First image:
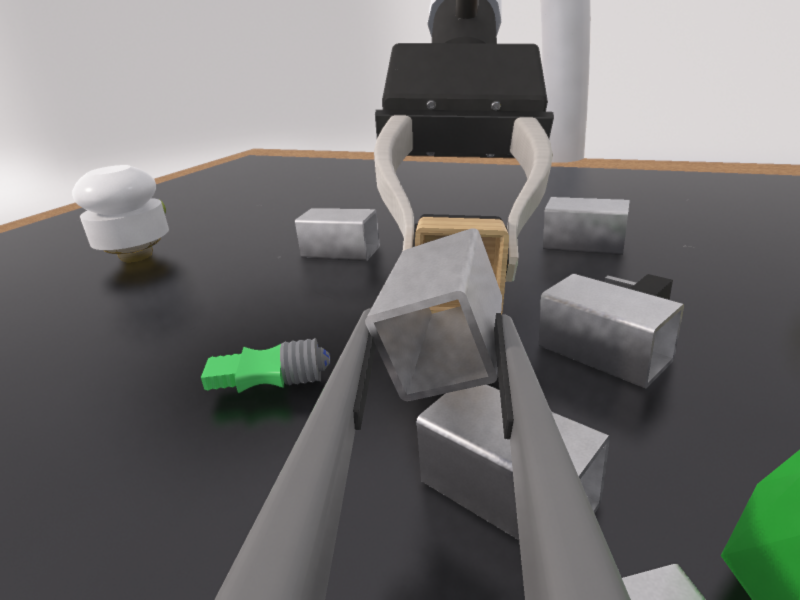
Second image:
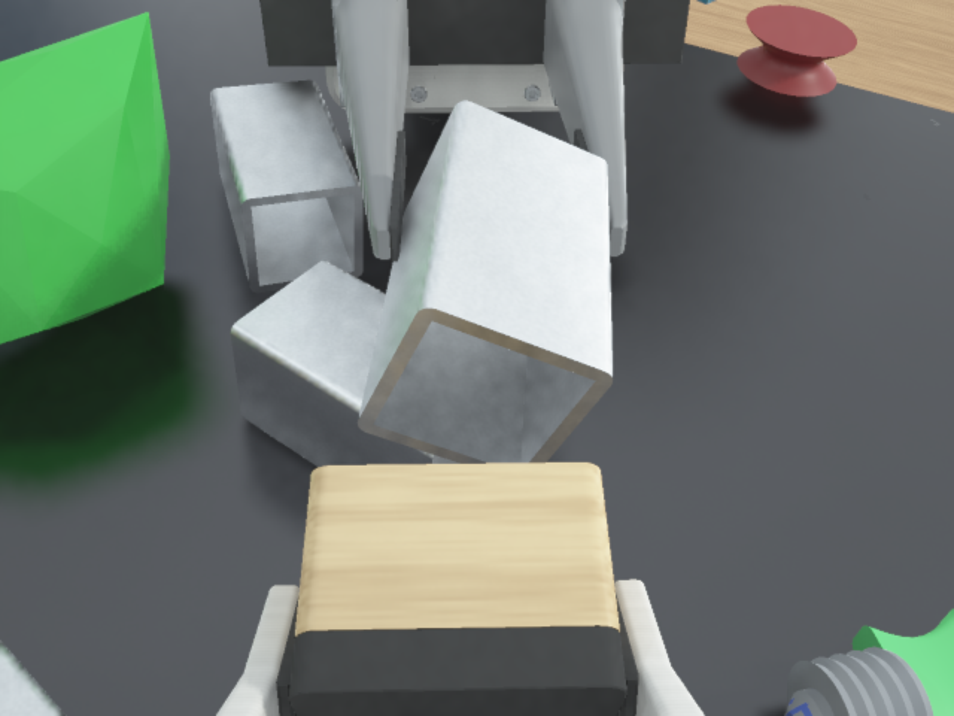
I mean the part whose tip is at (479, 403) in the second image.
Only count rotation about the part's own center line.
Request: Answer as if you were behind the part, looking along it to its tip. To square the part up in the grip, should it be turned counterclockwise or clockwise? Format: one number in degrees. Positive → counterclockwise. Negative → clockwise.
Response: -23
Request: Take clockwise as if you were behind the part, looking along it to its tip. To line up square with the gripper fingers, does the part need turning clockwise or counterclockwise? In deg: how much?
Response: clockwise, 23 degrees
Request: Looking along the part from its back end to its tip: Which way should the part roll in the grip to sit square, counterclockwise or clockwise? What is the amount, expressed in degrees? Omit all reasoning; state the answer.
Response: clockwise, 23 degrees
